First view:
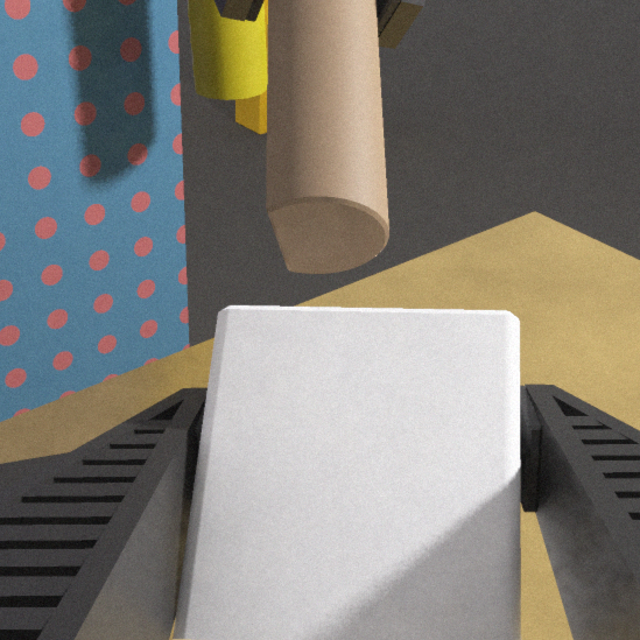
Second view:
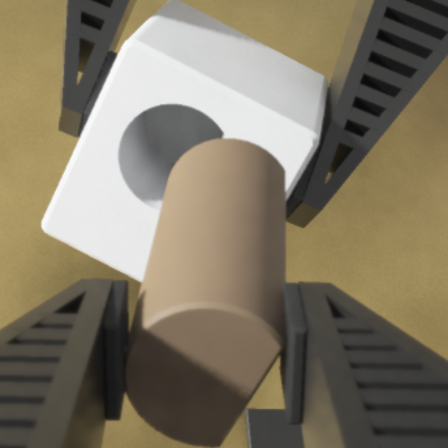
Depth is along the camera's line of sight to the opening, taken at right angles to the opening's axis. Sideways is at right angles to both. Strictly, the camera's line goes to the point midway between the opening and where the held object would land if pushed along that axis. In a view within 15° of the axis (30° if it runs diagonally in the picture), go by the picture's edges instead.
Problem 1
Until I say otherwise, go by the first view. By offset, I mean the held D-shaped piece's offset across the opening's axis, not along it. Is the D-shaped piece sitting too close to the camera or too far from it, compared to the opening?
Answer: Too close
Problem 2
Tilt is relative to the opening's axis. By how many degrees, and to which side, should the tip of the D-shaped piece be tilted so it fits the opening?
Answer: 6° to the left
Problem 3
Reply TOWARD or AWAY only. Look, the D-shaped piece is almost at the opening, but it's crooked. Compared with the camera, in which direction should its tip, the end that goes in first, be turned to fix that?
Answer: AWAY
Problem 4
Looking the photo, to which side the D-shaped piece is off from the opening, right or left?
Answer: Left
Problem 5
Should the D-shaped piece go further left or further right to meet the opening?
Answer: right
